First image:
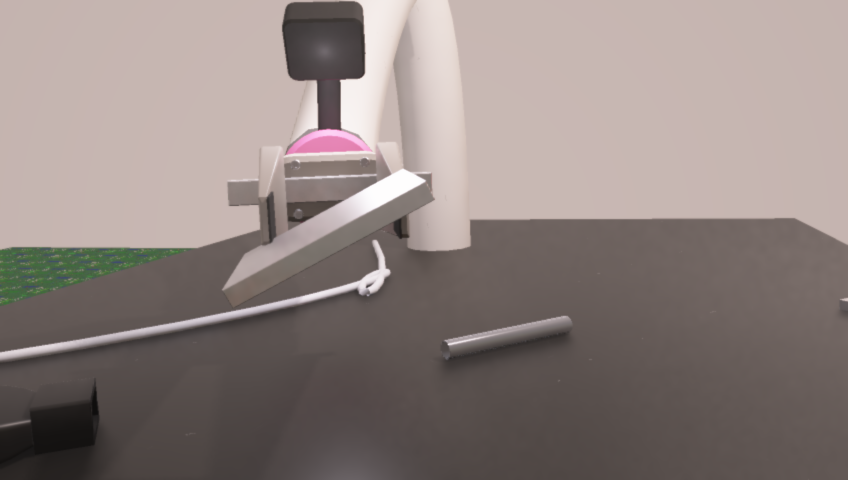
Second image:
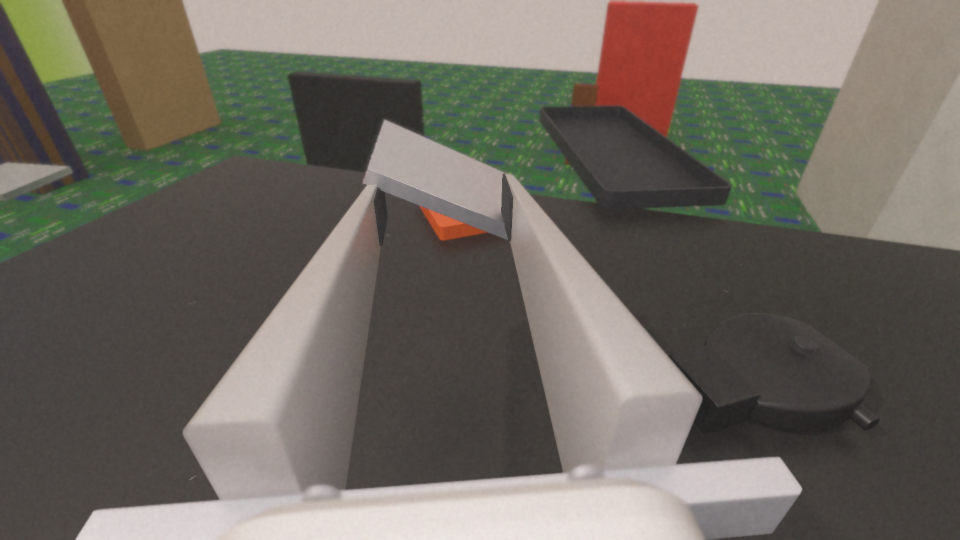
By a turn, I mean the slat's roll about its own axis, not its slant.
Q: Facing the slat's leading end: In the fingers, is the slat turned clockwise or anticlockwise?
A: Anticlockwise
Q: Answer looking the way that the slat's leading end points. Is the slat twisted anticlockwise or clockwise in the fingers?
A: Clockwise
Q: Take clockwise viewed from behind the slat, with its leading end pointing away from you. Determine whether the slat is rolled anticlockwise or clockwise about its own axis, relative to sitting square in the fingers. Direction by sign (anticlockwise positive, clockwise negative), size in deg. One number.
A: -26
